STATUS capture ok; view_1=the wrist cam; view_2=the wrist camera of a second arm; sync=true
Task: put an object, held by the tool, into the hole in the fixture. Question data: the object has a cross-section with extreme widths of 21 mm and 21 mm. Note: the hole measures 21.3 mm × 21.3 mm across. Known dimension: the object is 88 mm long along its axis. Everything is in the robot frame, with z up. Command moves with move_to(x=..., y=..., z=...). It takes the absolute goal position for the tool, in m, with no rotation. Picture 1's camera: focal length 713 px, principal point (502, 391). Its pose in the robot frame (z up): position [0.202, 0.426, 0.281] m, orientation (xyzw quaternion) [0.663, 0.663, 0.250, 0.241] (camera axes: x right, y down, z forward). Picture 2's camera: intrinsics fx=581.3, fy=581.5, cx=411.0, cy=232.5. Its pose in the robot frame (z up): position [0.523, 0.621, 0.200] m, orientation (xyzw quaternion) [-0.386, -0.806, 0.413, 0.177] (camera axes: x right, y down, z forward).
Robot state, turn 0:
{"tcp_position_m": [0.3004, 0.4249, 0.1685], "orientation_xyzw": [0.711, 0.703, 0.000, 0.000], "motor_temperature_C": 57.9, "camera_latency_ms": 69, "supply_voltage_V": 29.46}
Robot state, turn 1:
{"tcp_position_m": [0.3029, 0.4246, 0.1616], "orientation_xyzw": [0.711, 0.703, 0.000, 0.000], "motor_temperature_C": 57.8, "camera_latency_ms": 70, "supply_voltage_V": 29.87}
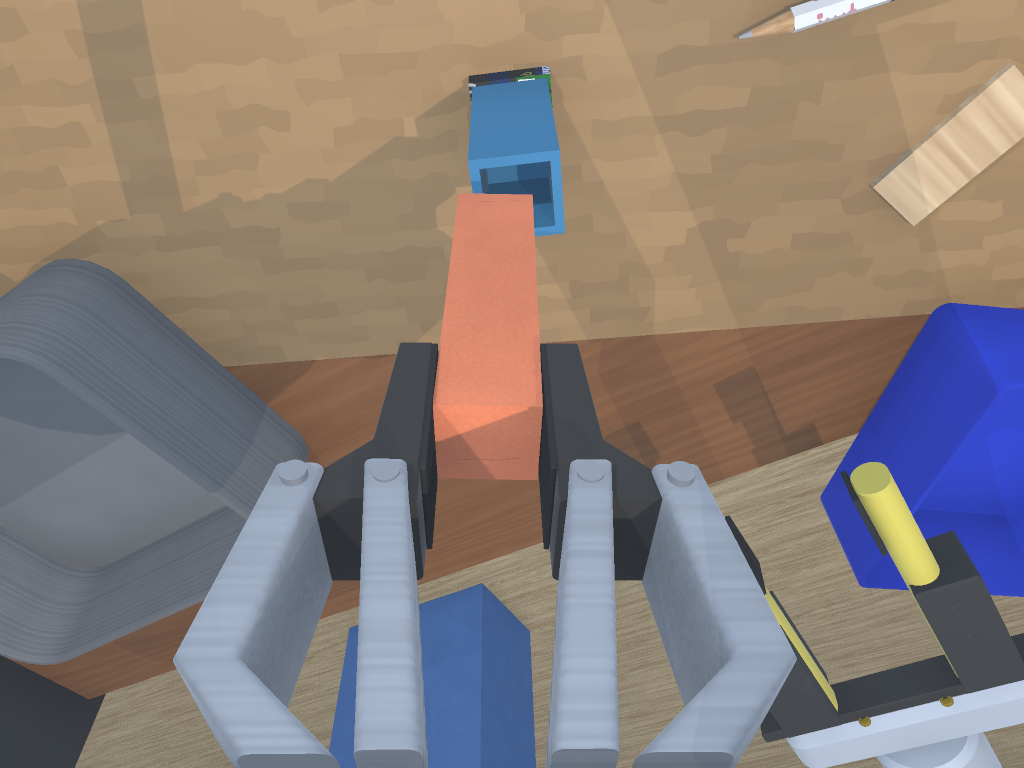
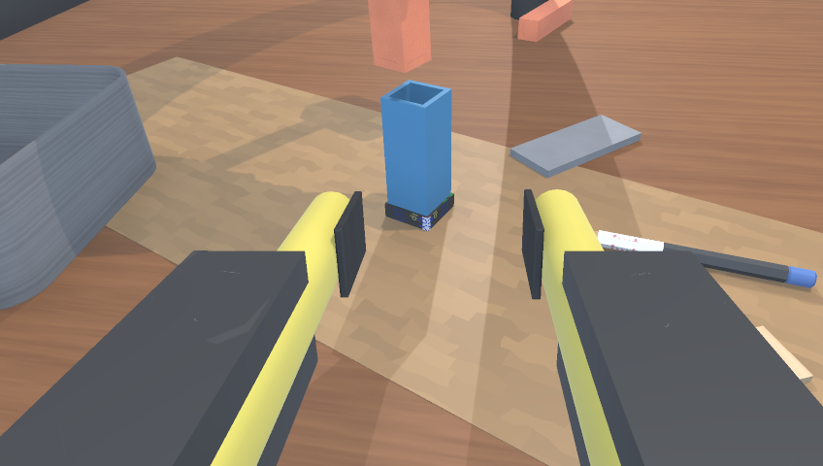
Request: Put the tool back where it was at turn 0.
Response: move_to(x=0.3004, y=0.4249, z=0.1685)
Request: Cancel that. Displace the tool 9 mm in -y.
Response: move_to(x=0.3029, y=0.4156, z=0.1616)
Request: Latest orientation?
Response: [0.711, 0.703, 0.000, 0.000]
